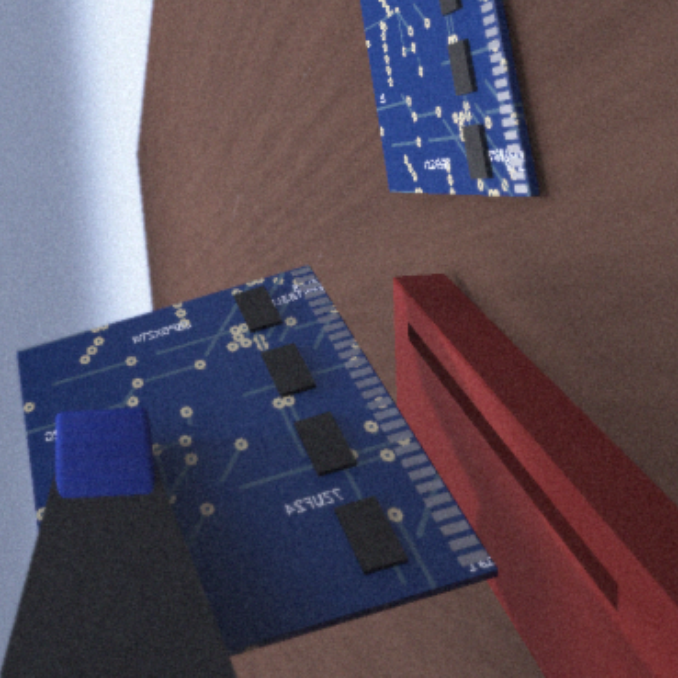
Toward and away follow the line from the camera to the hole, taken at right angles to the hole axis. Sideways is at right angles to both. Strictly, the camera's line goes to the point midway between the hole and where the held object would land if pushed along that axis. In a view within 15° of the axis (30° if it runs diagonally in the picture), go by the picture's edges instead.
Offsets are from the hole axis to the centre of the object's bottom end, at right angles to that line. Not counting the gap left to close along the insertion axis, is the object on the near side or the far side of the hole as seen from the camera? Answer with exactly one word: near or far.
far

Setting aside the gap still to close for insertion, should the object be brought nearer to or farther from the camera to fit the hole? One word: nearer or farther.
nearer

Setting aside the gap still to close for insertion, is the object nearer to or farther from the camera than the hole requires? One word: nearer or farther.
farther

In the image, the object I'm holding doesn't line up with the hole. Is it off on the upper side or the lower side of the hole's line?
upper

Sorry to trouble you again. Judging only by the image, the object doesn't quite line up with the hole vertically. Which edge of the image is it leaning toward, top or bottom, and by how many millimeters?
Top, 6.7 mm

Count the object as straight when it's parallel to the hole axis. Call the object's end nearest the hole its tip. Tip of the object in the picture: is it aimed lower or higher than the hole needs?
higher

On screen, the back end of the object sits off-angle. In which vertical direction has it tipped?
Down

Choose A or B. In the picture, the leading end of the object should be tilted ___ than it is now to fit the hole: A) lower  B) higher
A
